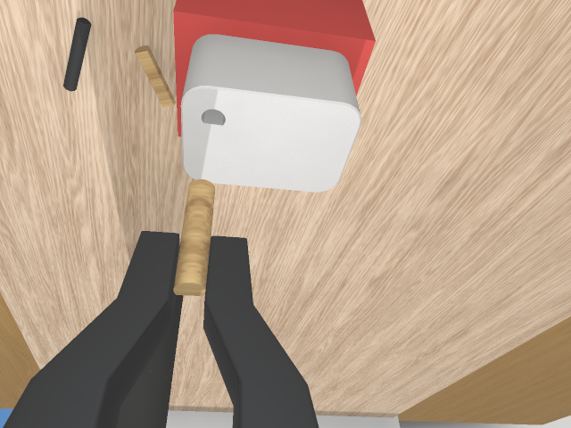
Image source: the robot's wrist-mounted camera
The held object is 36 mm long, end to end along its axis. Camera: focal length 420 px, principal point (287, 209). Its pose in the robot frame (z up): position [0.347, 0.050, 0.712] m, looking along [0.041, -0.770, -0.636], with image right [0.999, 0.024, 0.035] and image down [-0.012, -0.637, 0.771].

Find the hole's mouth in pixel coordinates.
(213, 119)
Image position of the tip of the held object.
(201, 188)
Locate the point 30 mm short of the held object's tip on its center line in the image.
(192, 270)
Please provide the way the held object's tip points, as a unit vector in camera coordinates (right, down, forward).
[-0.05, -0.75, 0.66]
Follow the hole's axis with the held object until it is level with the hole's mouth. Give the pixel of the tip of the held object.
(210, 121)
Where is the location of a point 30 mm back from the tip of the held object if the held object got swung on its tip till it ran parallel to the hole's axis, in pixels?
(191, 271)
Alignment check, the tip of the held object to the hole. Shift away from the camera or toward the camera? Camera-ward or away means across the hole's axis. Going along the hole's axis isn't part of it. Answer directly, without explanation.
Toward
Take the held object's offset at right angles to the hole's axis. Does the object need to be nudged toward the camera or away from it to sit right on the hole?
Toward it
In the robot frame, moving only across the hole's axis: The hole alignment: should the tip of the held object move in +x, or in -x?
+x
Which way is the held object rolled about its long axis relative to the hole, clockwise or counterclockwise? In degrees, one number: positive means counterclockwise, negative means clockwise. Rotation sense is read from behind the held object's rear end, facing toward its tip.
0
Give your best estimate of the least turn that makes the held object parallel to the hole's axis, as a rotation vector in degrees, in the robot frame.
[2, -1, 0]
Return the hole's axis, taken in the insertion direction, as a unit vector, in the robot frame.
[0.00, 0.00, -1.00]
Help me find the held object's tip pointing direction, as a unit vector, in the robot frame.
[-0.02, -0.03, -1.00]
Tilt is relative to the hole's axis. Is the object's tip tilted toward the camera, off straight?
No.
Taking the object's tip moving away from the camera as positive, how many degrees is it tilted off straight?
2°
